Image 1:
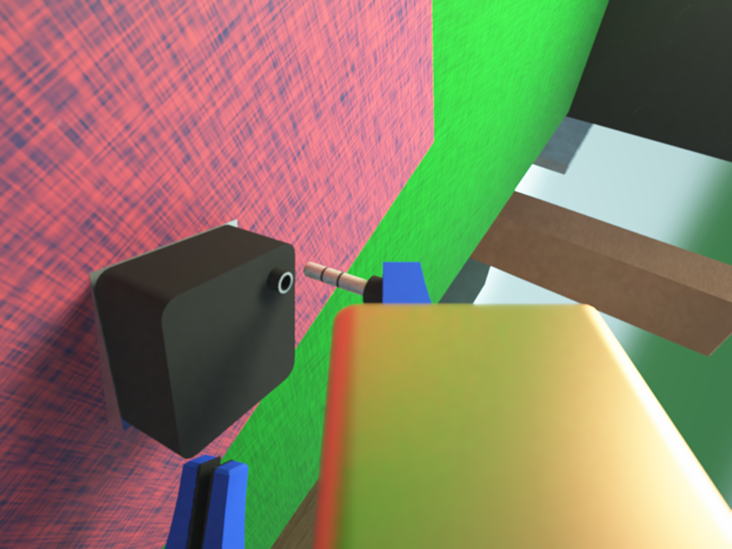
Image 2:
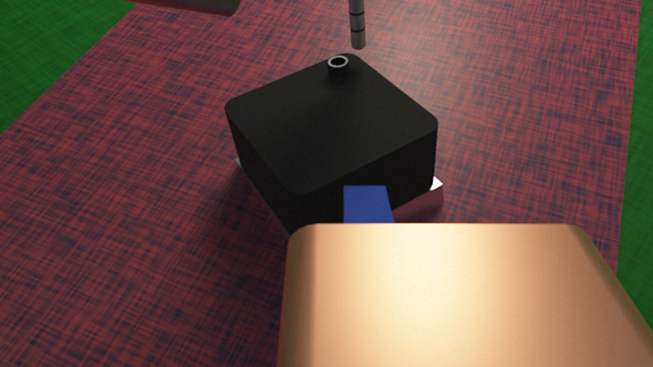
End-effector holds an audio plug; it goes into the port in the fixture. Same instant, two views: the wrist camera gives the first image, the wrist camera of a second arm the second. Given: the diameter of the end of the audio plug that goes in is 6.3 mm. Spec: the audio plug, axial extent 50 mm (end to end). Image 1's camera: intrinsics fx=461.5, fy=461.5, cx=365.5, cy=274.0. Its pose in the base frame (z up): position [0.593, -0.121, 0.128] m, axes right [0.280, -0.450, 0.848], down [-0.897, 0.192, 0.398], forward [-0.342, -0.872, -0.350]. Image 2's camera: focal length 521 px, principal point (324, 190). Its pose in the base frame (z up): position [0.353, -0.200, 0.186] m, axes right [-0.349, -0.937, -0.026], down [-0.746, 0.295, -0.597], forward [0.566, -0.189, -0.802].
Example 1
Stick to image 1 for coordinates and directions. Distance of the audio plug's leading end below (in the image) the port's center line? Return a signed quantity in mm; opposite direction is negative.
-8.1
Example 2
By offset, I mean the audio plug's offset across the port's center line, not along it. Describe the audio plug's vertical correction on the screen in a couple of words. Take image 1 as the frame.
Move it down
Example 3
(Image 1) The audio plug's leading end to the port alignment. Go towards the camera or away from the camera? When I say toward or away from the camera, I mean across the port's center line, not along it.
towards
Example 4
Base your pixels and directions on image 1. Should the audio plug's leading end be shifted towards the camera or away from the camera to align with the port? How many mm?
9.1 mm towards
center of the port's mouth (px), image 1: (285, 282)
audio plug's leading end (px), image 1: (306, 268)
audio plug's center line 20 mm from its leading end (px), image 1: (348, 282)
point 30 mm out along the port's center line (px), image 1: (350, 306)
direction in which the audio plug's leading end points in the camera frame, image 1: [-0.87, -0.28, 0.42]
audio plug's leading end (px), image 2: (358, 47)
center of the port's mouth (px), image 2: (338, 61)
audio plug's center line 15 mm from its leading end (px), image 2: (356, 15)
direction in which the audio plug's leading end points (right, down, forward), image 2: [0.10, 0.68, 0.72]
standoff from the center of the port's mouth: 1.3 mm
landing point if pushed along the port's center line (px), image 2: (358, 49)
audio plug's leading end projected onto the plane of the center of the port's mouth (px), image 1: (304, 267)
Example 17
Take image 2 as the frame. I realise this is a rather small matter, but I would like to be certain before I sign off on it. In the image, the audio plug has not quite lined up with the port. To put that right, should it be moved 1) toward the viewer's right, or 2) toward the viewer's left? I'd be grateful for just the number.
2
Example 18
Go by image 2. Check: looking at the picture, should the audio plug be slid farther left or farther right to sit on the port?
Farther left
